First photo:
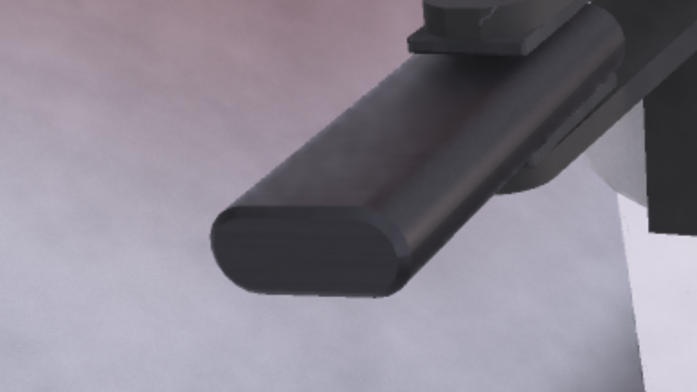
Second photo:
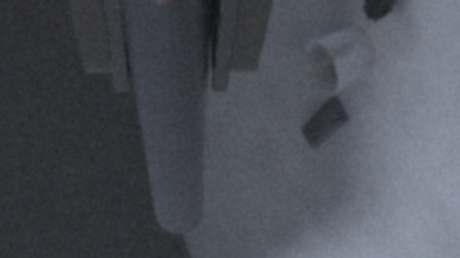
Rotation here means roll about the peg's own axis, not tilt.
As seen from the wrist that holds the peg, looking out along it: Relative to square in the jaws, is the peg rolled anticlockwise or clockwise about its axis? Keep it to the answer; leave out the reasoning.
clockwise

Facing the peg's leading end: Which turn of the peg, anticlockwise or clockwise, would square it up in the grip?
clockwise

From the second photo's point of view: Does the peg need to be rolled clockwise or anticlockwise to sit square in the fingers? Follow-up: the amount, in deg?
anticlockwise, 5°

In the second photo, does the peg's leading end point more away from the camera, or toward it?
away
